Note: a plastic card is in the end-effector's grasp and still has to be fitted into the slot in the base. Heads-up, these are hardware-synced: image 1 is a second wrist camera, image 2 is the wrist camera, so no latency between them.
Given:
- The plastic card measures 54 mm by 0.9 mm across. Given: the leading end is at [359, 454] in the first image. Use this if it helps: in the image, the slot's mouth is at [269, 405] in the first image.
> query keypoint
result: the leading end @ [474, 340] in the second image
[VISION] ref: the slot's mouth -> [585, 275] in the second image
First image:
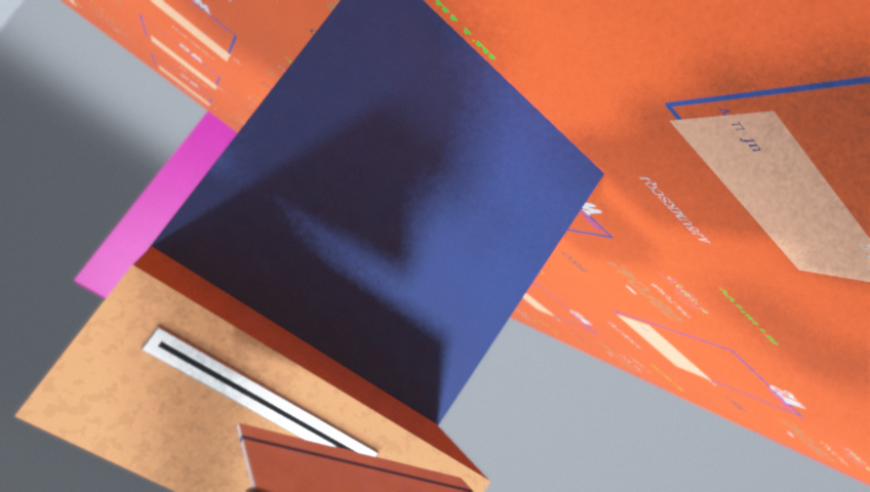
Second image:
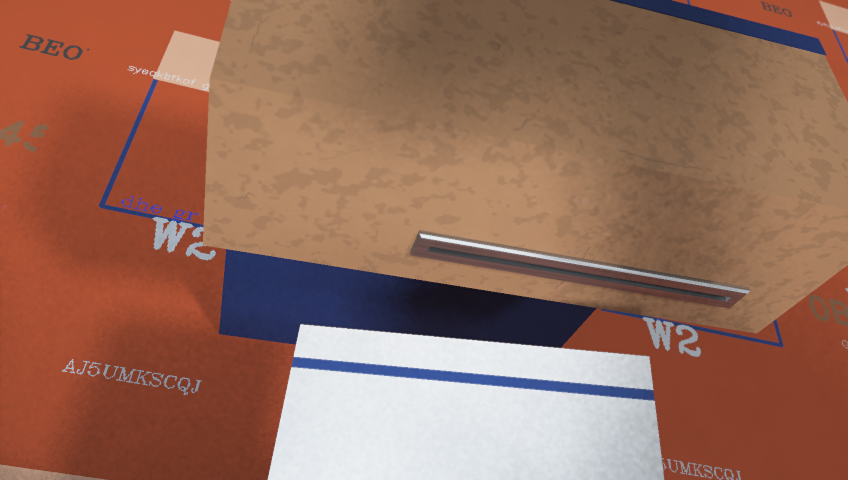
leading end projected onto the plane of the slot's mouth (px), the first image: [345, 429]
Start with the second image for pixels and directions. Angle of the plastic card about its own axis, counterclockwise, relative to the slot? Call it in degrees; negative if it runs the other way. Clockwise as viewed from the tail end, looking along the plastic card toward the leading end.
13
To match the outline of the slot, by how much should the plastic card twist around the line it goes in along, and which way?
Clockwise, 13°.
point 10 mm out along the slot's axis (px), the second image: [593, 327]
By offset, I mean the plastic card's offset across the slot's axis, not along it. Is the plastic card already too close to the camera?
Yes
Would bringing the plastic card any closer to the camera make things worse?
Yes
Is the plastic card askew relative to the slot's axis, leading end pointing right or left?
right
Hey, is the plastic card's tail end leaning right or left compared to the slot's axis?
left
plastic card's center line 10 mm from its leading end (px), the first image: [373, 476]
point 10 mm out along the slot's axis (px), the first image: [273, 422]
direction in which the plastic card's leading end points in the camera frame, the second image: [0.08, -0.80, 0.60]
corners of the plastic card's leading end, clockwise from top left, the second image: [309, 324], [640, 354], [638, 357], [309, 327]
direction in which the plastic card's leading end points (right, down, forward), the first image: [-0.41, -0.13, 0.90]
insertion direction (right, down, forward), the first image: [-0.36, -0.10, 0.93]
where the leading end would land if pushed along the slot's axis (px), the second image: [471, 269]
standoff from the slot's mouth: 13 mm
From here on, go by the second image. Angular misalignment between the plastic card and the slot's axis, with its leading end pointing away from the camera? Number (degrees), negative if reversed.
1
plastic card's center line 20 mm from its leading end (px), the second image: [468, 468]
